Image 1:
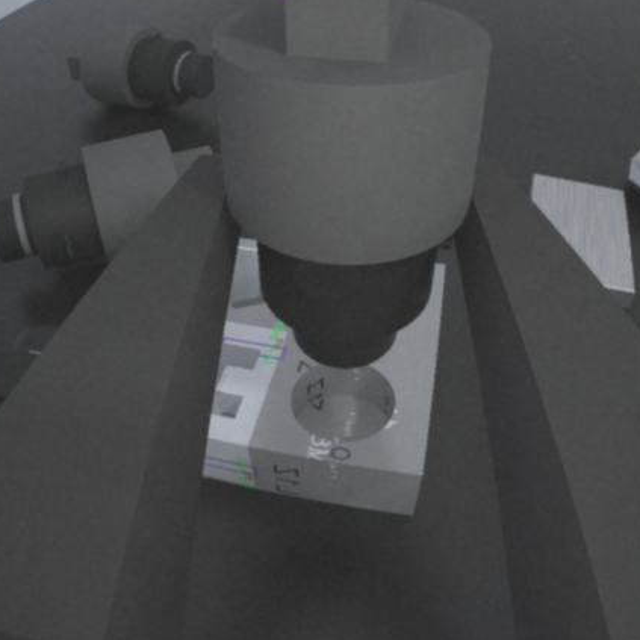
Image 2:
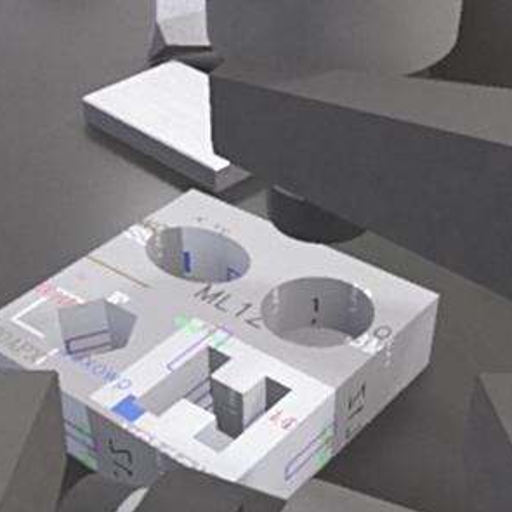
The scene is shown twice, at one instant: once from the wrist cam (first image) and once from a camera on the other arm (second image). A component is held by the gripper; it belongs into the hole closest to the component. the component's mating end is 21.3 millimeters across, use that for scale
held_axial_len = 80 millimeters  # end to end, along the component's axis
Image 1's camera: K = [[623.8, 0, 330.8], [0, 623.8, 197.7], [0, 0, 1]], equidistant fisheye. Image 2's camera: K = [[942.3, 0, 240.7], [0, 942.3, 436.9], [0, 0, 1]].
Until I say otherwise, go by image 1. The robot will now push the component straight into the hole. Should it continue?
Yes. It's lined up and straight, so slide it straight in.
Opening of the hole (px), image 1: (343, 399)
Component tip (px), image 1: (344, 331)
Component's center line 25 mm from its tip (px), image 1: (347, 234)
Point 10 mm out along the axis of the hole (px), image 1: (343, 371)
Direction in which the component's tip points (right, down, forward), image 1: [0.00, 0.83, 0.56]
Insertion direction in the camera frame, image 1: [0.00, 0.83, 0.56]
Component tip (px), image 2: (321, 214)
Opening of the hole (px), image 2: (317, 310)
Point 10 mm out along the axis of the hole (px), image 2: (319, 271)
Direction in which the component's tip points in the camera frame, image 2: [0.02, 0.70, 0.71]
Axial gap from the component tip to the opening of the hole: 23.1 mm
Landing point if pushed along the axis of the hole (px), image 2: (317, 310)
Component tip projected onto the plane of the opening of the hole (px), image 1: (343, 399)
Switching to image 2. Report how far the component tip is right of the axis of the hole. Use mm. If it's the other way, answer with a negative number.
0.0
